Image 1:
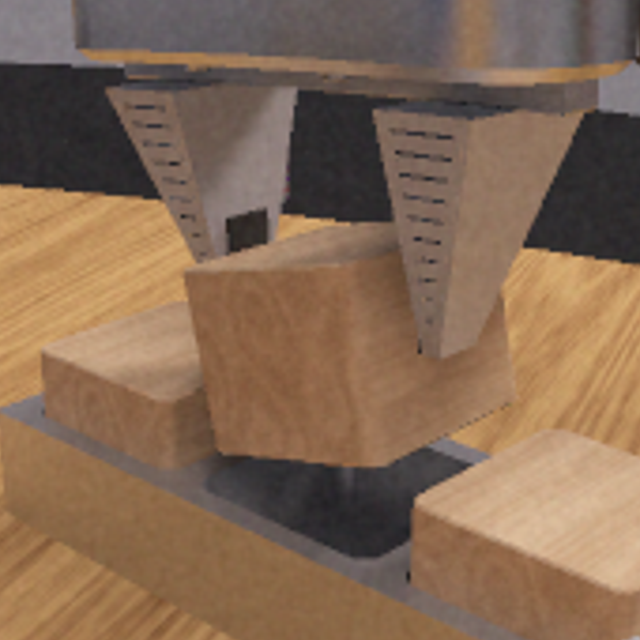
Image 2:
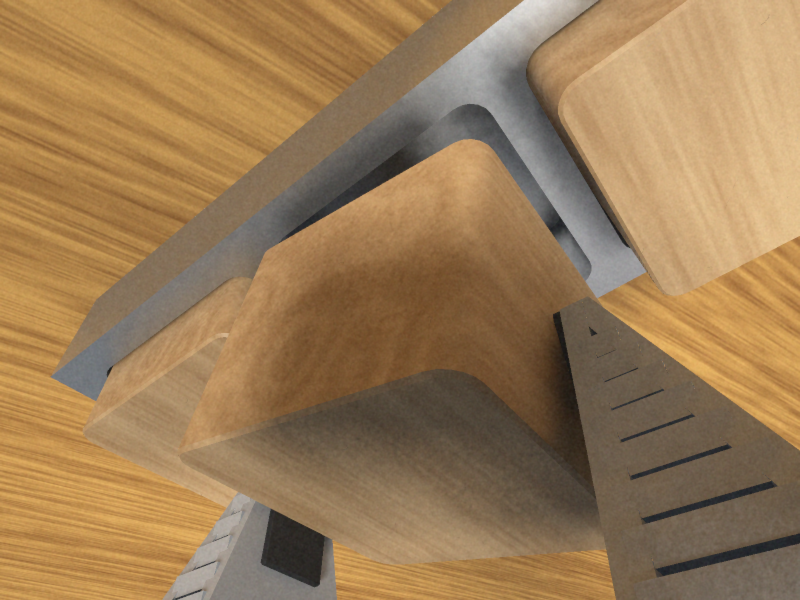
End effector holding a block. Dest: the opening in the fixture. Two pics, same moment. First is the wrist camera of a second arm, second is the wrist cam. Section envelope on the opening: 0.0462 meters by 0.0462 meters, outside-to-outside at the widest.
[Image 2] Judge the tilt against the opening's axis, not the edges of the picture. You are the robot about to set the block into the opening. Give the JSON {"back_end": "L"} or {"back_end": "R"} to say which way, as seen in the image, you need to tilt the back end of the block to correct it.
{"back_end": "R"}
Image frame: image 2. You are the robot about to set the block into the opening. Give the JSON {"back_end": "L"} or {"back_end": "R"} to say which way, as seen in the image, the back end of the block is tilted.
{"back_end": "L"}
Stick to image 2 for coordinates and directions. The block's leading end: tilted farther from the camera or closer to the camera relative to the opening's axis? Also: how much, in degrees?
7° closer
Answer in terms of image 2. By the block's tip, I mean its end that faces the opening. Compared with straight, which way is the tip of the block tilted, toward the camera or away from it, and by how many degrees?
Toward the camera, 7°
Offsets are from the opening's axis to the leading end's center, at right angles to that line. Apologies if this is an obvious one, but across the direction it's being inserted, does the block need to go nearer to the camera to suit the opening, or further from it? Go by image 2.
further
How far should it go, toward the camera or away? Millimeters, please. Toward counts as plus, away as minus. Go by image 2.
-3.1 mm
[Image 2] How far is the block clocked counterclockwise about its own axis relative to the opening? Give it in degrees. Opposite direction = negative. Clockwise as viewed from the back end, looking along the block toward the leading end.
0
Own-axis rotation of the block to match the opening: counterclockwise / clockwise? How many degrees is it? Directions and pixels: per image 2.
0°
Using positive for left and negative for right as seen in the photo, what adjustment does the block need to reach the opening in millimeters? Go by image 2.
-1.5 mm
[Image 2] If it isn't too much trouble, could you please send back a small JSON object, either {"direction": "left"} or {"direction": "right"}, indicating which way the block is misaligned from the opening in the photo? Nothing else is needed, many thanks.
{"direction": "left"}
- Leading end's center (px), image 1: (367, 425)
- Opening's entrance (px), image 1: (354, 482)
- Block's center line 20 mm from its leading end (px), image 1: (351, 327)
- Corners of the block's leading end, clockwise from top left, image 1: (214, 452), (359, 389), (521, 399), (378, 469)
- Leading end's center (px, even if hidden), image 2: (435, 289)
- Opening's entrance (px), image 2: (439, 263)
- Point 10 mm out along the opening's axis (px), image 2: (445, 295)
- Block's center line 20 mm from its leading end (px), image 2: (422, 387)
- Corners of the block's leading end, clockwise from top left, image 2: (259, 256), (477, 131), (611, 322), (410, 383)
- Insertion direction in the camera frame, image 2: [-0.05, -0.64, 0.77]
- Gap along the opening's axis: 11.5 mm
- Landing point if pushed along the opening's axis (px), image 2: (429, 251)
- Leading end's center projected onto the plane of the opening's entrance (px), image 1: (366, 476)
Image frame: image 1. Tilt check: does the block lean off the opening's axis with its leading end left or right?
Right
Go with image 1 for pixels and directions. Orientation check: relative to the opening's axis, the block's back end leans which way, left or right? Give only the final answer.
Left
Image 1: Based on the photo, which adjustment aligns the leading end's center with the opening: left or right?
Left
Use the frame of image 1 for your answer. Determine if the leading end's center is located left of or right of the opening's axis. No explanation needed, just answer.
Right
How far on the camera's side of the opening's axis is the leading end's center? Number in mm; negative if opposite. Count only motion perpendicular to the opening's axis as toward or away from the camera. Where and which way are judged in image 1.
-2.6
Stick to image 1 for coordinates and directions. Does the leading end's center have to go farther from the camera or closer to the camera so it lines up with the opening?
Closer
